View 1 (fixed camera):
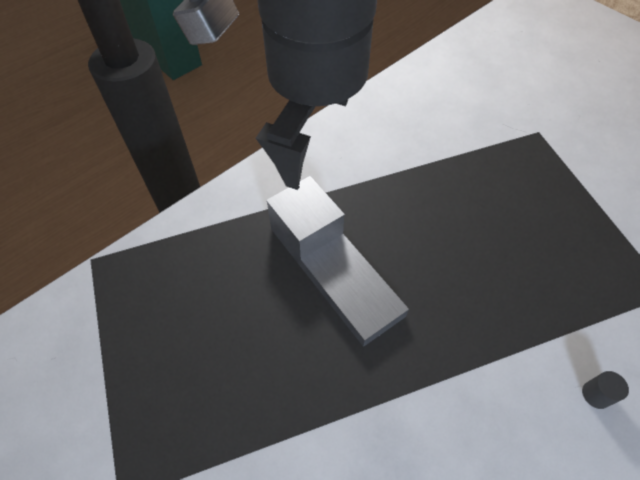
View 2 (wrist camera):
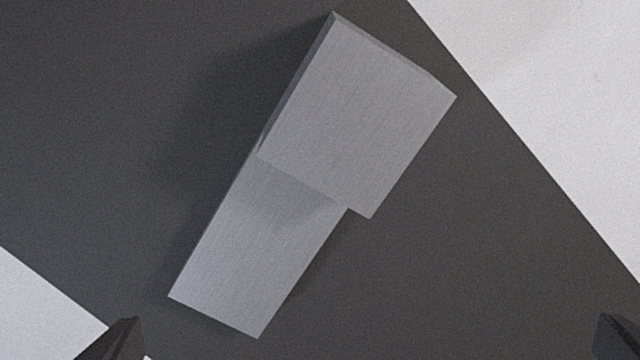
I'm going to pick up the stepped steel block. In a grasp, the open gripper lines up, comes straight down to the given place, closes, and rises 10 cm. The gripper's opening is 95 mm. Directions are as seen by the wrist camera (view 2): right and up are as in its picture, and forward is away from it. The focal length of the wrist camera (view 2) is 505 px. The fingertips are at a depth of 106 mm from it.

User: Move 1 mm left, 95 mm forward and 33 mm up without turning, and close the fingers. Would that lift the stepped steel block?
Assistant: No.
